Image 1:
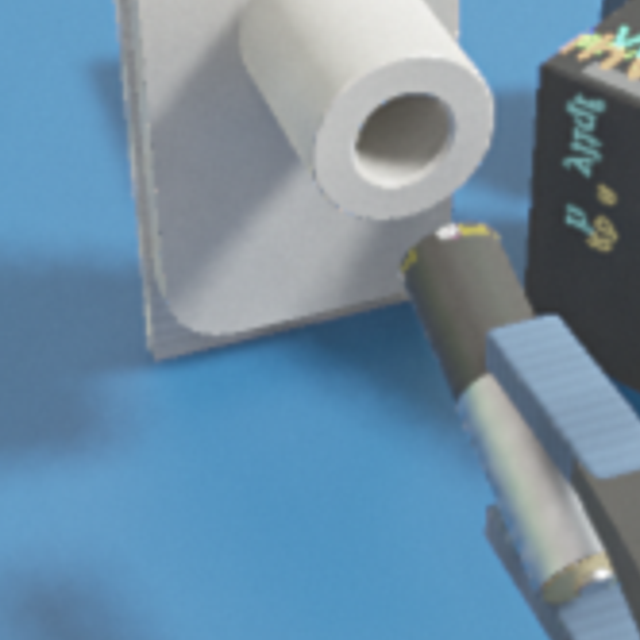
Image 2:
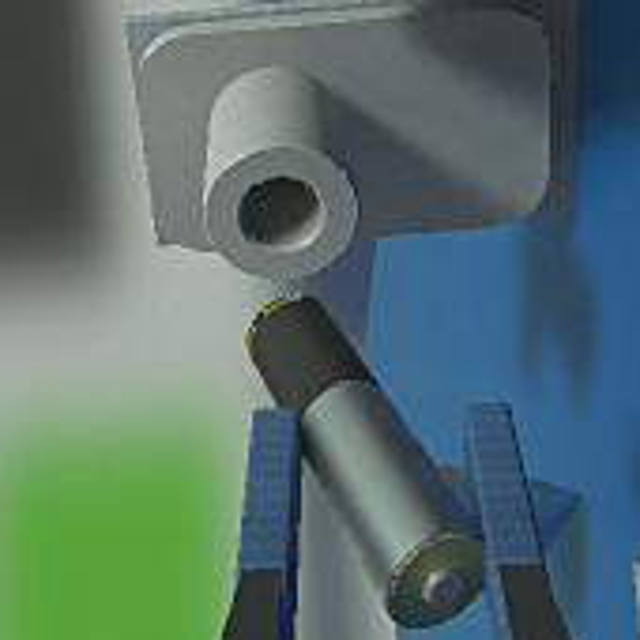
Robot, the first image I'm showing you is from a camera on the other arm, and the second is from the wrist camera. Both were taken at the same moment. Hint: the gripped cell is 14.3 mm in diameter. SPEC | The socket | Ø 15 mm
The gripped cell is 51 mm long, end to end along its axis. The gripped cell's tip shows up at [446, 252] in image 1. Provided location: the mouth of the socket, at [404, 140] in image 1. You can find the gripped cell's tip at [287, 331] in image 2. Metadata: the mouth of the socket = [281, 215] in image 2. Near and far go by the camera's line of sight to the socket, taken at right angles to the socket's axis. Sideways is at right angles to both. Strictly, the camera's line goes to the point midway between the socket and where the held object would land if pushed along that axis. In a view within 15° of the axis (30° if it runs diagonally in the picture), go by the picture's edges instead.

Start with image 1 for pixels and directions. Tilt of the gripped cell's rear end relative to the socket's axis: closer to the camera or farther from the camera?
farther
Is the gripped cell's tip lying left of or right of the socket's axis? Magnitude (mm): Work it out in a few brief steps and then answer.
Leading end at [446, 252], socket at [404, 140]
Gap along the axis ≈ 27.4 mm
Pushed straight in, it lands at [376, 144]
Its miss has a component of 26.2 px left
Scale that way ≈ 6.79 px/mm
Offset = 26.2 / 6.79 = 3.9 mm
Final answer: 3.9 mm left
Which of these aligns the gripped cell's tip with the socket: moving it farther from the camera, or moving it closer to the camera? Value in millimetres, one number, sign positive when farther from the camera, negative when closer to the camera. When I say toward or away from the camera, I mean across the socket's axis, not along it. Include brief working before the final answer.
Image 1: leading end at [446, 252], socket at [404, 140]
Image 2: leading end at [287, 331], socket at [281, 215]
Let g be the gap along the axis, d the offset away from image 1's camera, and s the offset to the right in image 1
s ≈ -3.9 mm
In image 1 it looks 15.9 mm out along the axis: 0.65 g + 0.76 d + 0.01 s = 15.9
In image 2 it looks 18.4 mm out along the axis: 0.53 g - 0.41 d - 0.74 s = 18.4
Solving: g = 27.4 mm, d = -2.4 mm
Final answer: 2.4
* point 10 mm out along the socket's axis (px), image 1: [429, 177]
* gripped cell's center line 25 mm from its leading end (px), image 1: [515, 406]
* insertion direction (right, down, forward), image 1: [-0.34, -0.58, 0.74]
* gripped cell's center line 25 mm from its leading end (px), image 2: [352, 436]
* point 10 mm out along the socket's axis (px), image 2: [283, 245]
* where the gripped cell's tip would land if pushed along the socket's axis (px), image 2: [282, 235]
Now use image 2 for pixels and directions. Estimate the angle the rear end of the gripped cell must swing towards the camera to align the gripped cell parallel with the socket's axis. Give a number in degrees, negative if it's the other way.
-1
